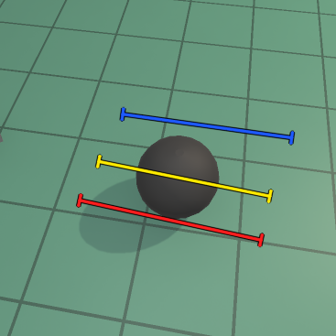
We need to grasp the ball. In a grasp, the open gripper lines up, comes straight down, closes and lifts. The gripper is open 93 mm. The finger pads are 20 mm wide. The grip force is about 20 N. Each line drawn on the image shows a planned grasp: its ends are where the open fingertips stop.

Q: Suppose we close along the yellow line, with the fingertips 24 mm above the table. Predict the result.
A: It's held firmly, and lifts cleanly.
